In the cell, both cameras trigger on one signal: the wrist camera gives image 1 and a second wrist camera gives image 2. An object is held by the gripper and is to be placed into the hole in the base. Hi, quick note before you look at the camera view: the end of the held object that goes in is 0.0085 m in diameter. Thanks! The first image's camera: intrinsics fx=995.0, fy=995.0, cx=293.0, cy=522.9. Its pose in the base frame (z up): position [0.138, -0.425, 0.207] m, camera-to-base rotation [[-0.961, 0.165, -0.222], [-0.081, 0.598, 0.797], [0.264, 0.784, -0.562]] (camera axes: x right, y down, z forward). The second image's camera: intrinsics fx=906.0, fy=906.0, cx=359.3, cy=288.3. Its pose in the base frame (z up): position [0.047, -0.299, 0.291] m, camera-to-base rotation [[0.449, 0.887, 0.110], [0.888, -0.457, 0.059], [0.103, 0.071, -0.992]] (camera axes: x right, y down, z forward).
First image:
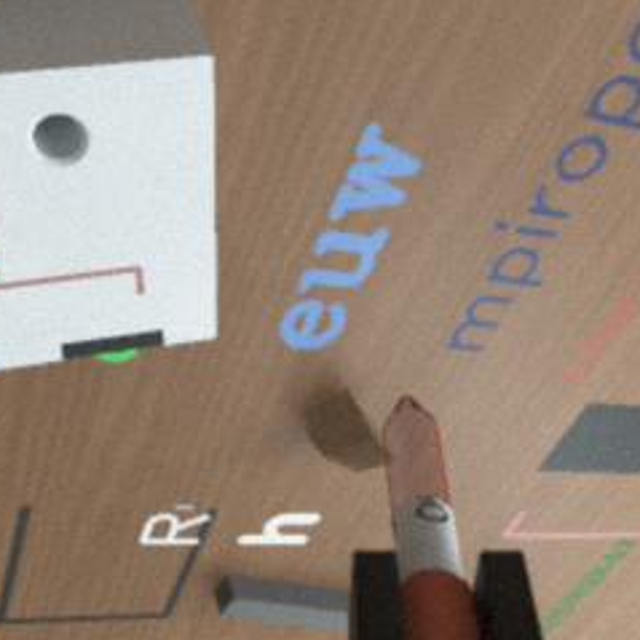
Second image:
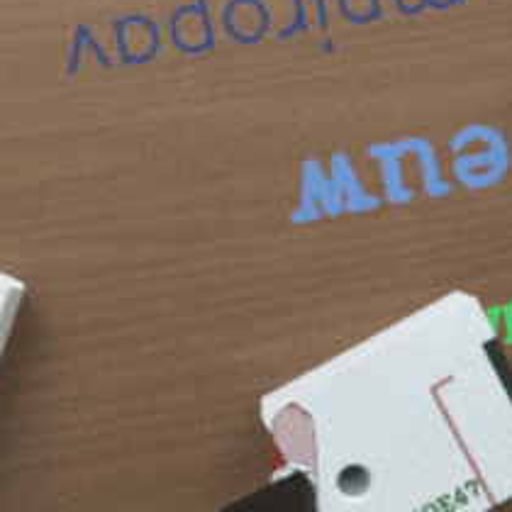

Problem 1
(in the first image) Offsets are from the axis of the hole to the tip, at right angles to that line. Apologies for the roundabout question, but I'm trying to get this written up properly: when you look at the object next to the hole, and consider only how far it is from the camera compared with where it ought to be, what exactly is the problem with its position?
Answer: It's too far from the camera
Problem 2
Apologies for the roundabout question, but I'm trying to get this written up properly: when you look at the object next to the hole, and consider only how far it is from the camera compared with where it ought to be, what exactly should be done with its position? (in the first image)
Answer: Move it closer to the camera
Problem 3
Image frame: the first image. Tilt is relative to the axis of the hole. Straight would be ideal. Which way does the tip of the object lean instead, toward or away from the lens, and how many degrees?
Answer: Away from the lens, 13°
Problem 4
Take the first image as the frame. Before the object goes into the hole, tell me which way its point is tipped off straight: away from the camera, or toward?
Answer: Away
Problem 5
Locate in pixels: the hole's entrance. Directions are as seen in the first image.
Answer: (59, 140)
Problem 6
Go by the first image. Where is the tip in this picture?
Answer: (406, 400)
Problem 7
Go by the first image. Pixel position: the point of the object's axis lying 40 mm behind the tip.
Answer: (430, 585)
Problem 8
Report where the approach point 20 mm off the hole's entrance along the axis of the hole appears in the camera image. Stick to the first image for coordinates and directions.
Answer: (73, 201)
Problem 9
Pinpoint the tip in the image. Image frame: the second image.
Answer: (292, 407)
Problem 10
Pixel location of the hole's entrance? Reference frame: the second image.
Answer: (354, 482)
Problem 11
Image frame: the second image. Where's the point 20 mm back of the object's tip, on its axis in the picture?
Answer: (294, 461)
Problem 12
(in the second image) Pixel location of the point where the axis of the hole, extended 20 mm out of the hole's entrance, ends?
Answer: (361, 503)
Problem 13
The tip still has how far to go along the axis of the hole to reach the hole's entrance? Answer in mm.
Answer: 80.6 mm
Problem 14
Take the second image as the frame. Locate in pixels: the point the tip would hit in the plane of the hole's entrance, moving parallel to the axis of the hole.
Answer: (284, 351)
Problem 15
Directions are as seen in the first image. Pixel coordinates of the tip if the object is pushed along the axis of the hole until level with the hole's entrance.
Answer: (278, 120)
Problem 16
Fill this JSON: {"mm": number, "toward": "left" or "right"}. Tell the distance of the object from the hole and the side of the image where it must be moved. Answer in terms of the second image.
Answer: {"mm": 20.5, "toward": "right"}
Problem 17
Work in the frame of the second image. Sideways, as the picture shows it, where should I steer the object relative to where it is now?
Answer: Further right
